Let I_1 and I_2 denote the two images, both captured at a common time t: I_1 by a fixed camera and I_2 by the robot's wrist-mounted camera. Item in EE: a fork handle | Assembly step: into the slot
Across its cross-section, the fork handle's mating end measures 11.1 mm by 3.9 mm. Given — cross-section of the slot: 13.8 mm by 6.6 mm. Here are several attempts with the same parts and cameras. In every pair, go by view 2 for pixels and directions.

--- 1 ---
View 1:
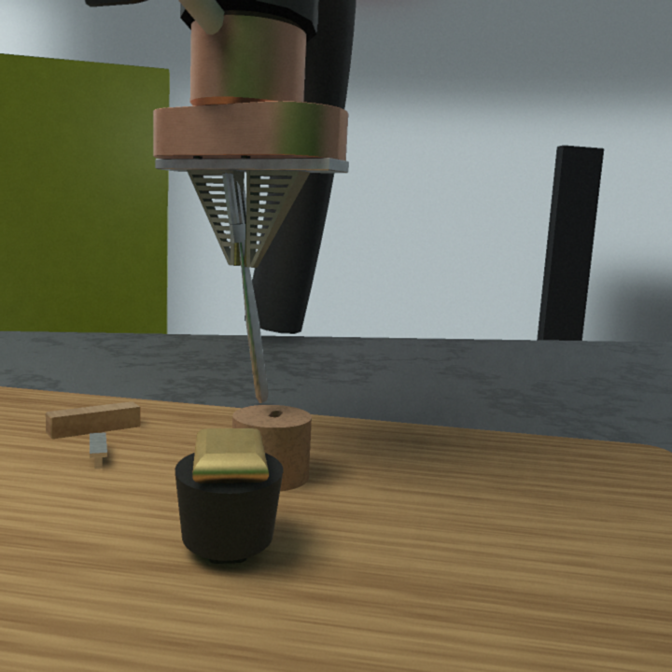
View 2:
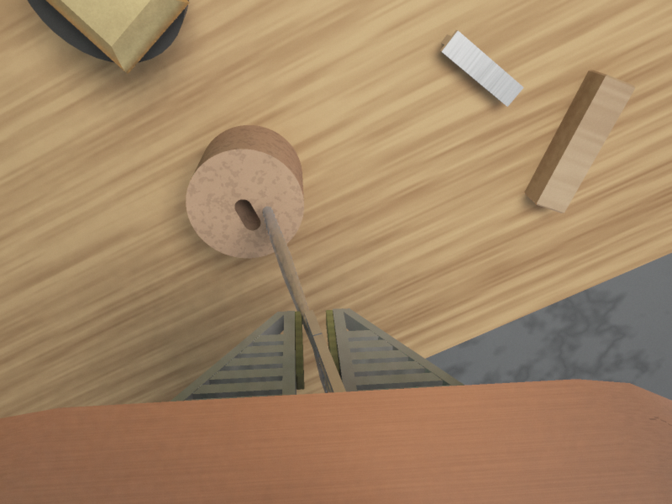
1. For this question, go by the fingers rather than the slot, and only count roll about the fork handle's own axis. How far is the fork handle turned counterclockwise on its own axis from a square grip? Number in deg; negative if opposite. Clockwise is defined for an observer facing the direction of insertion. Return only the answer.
10
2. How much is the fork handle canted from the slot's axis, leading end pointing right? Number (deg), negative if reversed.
-8
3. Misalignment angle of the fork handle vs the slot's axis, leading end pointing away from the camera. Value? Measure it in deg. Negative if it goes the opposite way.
5
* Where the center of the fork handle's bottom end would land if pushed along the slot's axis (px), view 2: (269, 210)
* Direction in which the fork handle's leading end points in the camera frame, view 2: [-0.23, -0.38, 0.90]
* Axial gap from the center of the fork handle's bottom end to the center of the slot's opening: 6.1 mm

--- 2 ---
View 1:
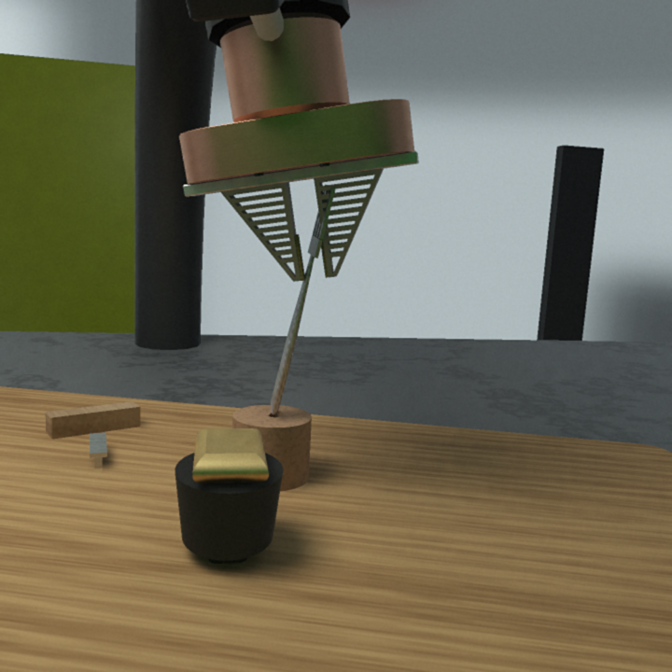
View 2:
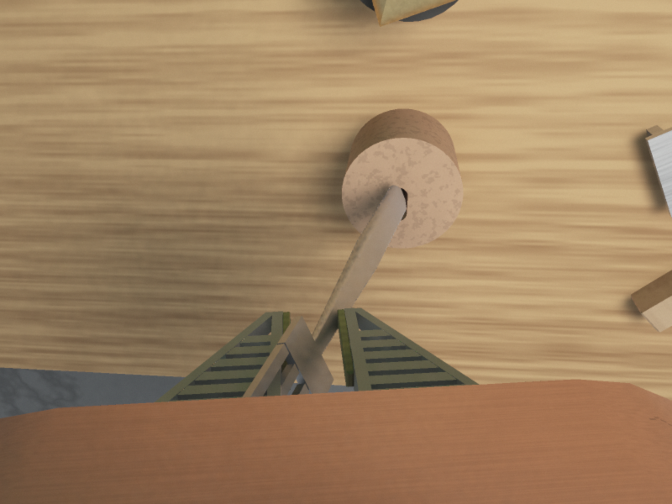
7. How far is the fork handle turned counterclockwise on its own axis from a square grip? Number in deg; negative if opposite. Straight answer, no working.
24
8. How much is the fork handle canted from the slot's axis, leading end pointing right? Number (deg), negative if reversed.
12
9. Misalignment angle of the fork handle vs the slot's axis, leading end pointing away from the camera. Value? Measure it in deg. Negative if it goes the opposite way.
1
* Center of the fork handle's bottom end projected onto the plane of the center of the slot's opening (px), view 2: (400, 192)
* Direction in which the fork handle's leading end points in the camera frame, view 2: [0.31, -0.47, 0.83]
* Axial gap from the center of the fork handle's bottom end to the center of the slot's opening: 2.4 mm

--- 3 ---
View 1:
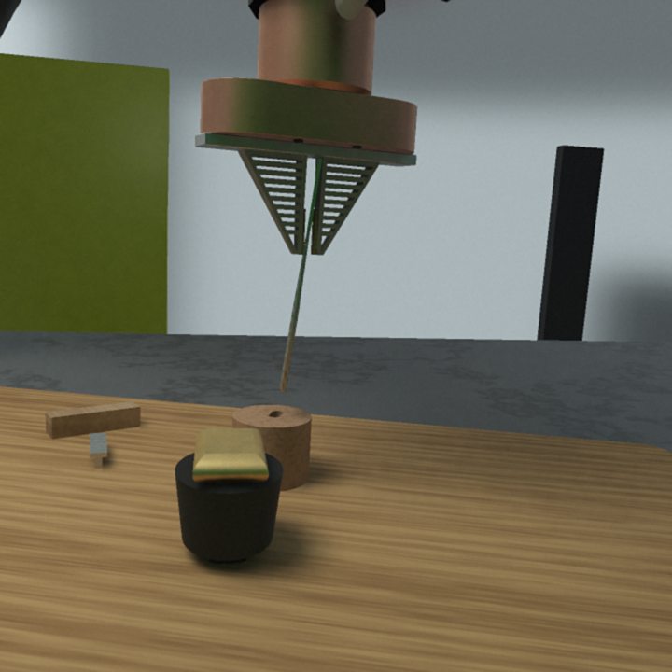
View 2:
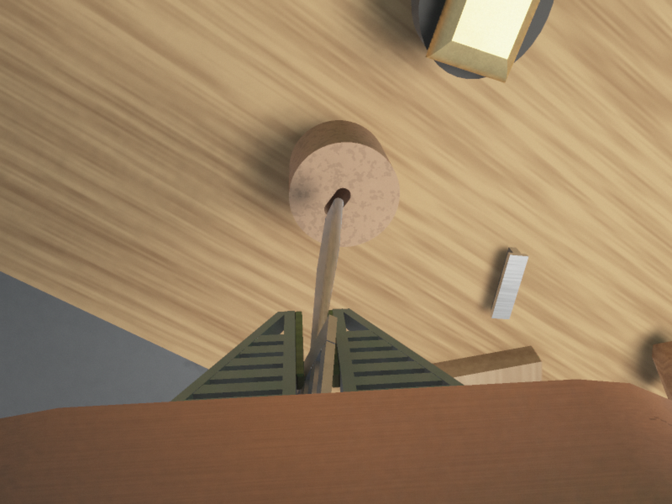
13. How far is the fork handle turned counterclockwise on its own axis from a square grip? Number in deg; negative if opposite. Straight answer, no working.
-25
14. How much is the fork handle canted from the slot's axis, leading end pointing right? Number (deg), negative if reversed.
6
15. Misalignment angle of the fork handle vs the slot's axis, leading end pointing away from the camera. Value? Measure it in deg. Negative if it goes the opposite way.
3
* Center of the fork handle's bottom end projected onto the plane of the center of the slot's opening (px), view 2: (332, 193)
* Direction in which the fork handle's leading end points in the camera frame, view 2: [0.04, -0.42, 0.91]
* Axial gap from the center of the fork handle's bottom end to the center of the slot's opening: 14.5 mm
